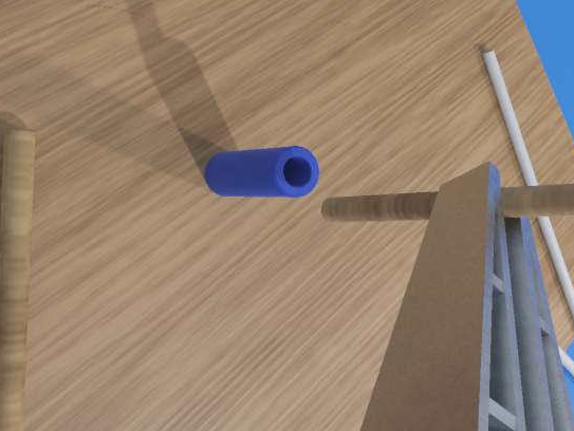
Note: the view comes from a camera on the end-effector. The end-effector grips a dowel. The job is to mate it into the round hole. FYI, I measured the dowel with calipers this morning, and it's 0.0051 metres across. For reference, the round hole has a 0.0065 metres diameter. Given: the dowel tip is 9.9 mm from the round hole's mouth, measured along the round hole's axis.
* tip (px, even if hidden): (328, 210)
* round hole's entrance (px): (297, 171)
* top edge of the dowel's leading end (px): (328, 200)
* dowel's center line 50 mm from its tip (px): (536, 201)
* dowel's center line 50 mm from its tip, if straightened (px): (507, 216)
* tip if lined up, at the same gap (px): (323, 170)
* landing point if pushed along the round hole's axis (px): (303, 209)
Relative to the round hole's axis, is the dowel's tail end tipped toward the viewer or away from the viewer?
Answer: away
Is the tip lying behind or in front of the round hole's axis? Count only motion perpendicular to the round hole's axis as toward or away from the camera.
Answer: behind
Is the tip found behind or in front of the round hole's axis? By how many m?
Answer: behind, 0.0013 m
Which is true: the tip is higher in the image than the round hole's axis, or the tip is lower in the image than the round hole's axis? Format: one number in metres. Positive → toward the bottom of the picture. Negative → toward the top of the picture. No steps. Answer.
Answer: 0.0080
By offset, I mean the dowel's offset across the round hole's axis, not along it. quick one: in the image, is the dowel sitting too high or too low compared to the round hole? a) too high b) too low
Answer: b
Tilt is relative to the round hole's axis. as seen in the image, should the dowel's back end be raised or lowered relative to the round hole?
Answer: it should be lowered.
